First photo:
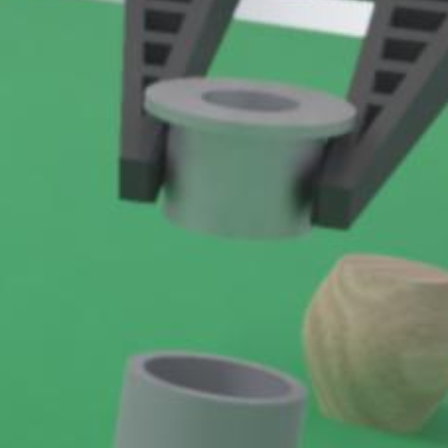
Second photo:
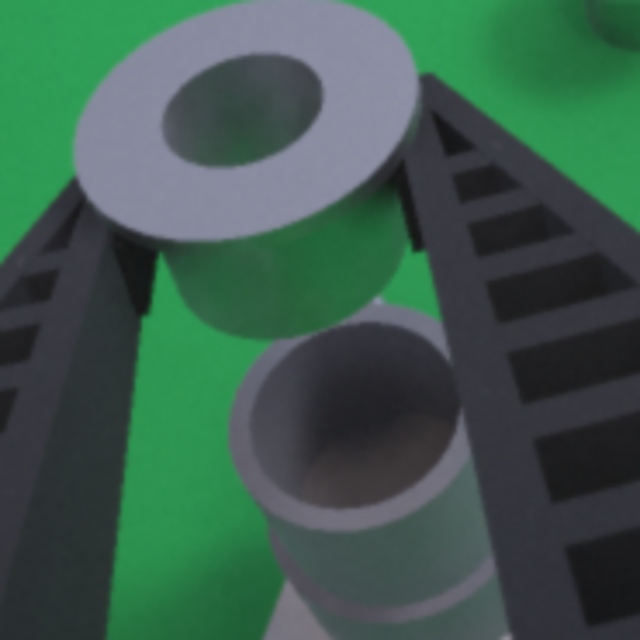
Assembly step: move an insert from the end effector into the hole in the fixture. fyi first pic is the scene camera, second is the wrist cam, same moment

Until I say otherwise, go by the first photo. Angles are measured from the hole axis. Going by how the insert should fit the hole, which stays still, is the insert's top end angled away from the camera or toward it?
The top end is angled 5 degrees toward the camera.
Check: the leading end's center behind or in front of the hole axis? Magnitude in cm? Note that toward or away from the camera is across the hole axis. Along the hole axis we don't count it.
0.45 cm in front
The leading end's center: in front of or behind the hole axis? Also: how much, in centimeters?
0.45 cm in front
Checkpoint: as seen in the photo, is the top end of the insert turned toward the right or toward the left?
left
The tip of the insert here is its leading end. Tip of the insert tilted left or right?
Right
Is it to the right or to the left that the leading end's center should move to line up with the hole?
right
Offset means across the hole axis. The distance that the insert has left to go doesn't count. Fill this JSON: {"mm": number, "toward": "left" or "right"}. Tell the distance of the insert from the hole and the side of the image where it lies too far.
{"mm": 0.9, "toward": "left"}
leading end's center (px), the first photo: (238, 219)
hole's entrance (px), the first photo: (217, 376)
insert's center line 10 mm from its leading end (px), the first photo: (244, 156)
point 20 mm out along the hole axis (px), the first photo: (237, 255)
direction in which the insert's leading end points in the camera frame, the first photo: [-0.08, 0.94, 0.32]
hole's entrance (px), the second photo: (353, 412)
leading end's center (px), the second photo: (289, 245)
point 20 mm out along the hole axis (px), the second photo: (309, 318)
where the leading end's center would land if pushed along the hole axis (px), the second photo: (350, 378)
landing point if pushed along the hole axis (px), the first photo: (210, 382)
